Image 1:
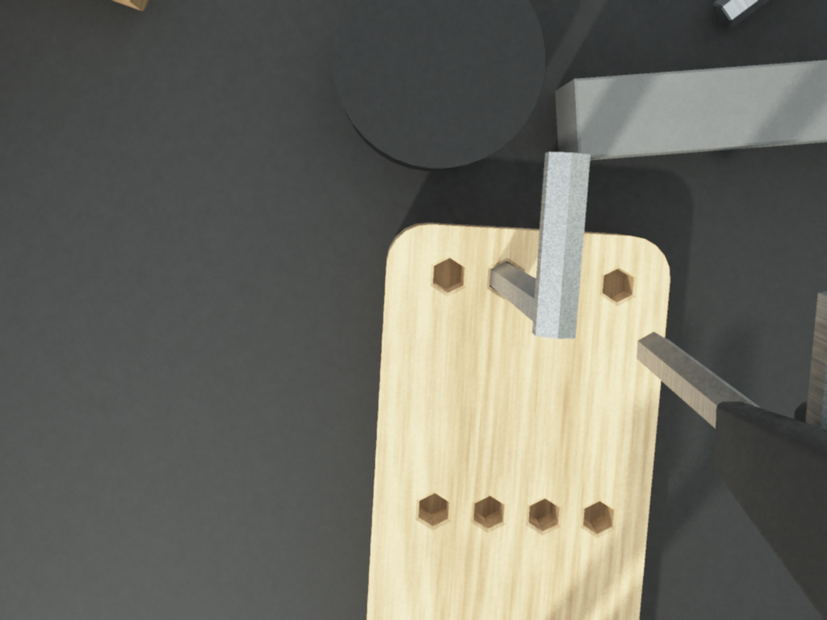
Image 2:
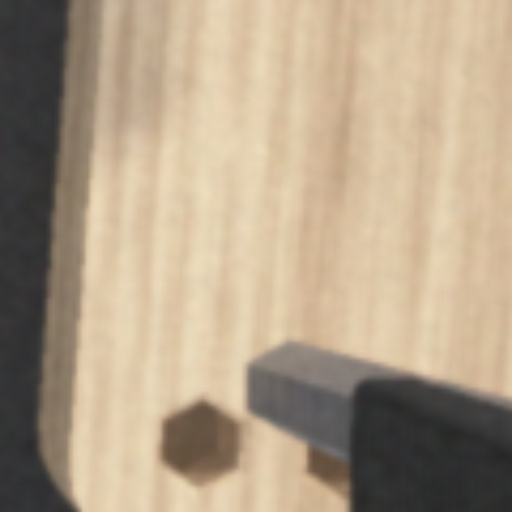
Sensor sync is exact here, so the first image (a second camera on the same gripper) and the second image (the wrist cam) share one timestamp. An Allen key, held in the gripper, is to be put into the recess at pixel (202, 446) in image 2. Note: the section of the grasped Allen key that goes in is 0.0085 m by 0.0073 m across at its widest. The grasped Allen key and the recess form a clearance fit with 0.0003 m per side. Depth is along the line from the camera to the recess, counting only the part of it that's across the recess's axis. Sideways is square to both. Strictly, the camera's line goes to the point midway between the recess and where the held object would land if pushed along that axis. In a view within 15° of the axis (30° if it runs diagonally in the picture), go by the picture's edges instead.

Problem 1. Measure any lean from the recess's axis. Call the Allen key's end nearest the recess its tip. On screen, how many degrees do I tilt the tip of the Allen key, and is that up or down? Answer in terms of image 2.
5°, up
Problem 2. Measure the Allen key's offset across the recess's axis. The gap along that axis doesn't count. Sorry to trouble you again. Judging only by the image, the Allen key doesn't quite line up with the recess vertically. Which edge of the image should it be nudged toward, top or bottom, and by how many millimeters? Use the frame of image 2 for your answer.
Bottom, 11.6 mm
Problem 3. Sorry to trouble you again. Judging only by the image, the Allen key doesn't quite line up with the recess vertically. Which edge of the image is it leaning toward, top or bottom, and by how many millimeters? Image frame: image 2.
Top, 11.6 mm
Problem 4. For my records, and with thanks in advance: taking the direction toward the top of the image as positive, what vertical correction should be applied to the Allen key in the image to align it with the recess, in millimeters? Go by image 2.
-11.6 mm
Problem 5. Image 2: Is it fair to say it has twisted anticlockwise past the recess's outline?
Yes
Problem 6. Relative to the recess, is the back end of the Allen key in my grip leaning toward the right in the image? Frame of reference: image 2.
No
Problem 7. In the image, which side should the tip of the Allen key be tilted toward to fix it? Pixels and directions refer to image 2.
Left
